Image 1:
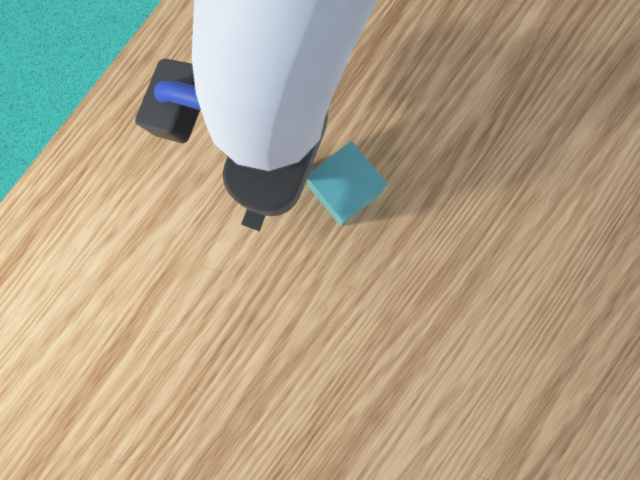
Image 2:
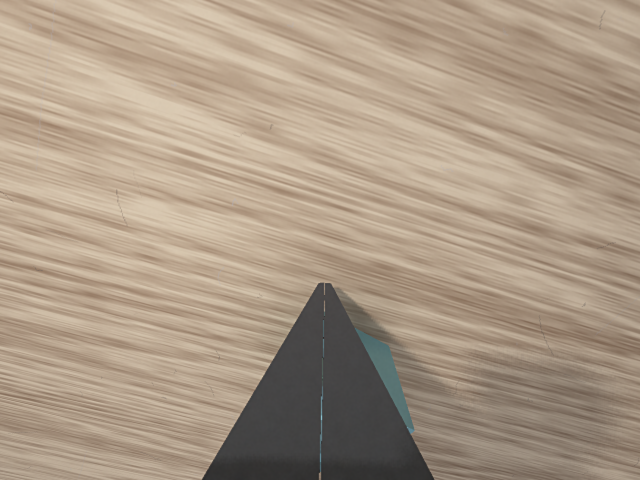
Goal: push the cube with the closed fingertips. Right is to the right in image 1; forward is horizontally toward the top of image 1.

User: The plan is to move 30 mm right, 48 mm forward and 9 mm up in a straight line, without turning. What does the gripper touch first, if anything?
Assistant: Nothing
